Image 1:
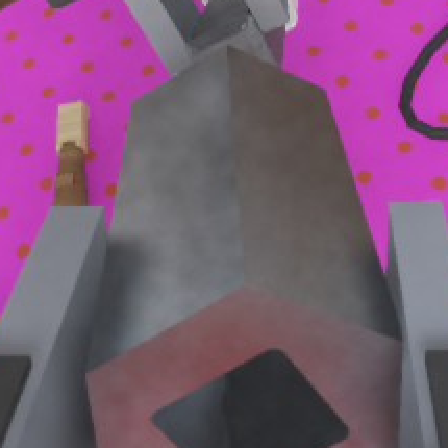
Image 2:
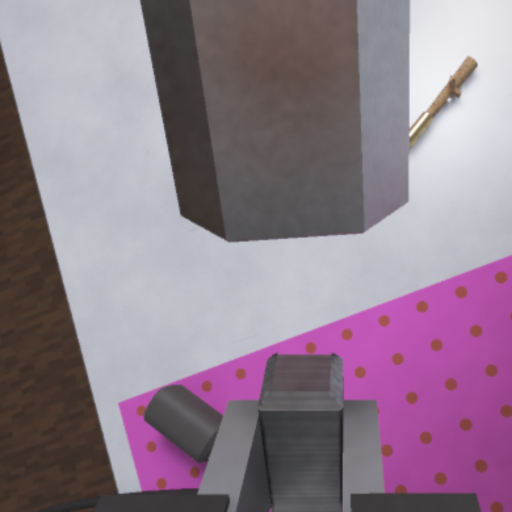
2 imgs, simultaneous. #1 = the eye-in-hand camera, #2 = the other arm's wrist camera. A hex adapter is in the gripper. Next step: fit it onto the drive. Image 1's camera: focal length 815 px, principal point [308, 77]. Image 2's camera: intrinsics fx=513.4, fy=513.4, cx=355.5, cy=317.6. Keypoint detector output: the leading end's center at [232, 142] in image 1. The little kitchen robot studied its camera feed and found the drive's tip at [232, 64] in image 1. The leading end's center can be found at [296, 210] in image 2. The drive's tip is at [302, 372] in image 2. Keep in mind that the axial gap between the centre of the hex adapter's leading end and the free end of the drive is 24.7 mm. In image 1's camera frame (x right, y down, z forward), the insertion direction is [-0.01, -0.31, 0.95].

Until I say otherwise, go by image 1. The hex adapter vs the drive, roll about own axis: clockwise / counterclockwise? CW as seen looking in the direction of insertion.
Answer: Counterclockwise
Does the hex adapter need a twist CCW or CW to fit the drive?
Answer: It needs a 5° twist CW.
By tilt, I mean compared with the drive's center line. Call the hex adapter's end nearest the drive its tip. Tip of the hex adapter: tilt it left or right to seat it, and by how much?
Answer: Right by 8°
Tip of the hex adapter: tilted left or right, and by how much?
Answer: Left by 8°
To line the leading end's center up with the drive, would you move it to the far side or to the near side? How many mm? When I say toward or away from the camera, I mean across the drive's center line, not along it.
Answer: Near side, 3 mm
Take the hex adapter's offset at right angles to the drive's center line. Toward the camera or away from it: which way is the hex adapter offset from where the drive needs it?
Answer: Away
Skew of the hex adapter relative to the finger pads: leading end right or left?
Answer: Left
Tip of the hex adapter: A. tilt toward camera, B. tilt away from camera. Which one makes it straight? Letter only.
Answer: B
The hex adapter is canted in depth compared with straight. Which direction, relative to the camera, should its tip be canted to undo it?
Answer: Away from the camera
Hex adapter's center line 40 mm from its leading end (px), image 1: [247, 345]
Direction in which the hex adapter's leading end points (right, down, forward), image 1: [-0.12, -0.42, 0.90]
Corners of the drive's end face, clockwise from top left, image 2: [272, 351], [336, 351], [335, 395], [264, 395]
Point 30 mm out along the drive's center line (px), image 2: [290, 184]
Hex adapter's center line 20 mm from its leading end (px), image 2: [281, 42]
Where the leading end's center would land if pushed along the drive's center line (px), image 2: [305, 353]
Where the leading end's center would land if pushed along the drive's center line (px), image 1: [244, 87]
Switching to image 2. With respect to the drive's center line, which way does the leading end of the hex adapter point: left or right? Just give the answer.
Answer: Right
